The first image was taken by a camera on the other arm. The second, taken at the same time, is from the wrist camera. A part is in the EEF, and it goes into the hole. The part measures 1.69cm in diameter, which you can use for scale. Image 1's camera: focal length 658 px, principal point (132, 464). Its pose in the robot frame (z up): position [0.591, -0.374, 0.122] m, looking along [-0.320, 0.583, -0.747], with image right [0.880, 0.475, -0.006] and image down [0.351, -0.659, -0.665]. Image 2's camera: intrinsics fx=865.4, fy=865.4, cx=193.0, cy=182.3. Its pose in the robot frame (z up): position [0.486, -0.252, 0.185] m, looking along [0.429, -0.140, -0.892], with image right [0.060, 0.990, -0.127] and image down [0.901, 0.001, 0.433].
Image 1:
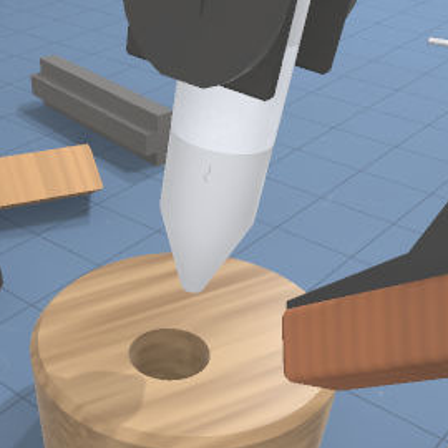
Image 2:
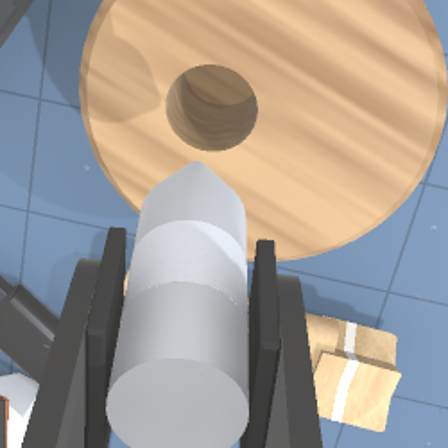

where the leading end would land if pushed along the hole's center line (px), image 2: (208, 131)
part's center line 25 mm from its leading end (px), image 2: (190, 255)
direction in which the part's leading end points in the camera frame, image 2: [0.04, -0.51, 0.86]
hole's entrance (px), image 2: (211, 109)
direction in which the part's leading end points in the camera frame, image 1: [-0.11, 0.68, 0.72]
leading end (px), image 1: (192, 286)
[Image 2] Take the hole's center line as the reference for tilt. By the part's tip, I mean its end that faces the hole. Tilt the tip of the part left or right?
Right
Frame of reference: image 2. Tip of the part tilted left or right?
Left
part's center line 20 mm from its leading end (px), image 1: (212, 183)
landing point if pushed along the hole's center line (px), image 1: (186, 361)
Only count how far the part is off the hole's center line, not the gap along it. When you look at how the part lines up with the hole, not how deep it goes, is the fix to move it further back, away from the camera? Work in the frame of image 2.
No
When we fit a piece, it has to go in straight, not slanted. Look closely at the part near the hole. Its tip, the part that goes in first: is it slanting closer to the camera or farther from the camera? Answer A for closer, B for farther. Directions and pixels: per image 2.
A
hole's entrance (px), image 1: (169, 353)
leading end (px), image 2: (196, 171)
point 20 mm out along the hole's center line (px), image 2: (198, 151)
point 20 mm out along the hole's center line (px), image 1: (172, 271)
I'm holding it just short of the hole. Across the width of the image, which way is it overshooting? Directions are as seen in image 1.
To the right.
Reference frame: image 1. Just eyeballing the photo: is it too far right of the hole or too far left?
It's too far right.
